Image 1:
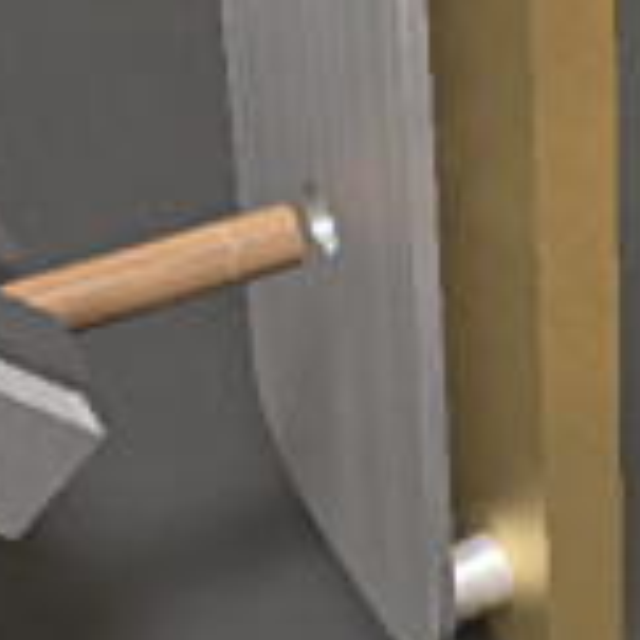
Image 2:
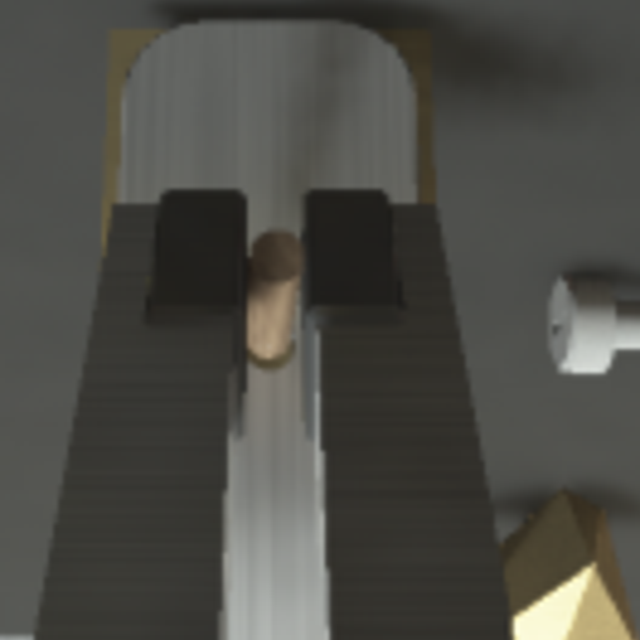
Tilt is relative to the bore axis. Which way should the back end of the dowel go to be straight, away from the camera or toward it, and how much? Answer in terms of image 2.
Away from the camera, 4 degrees.
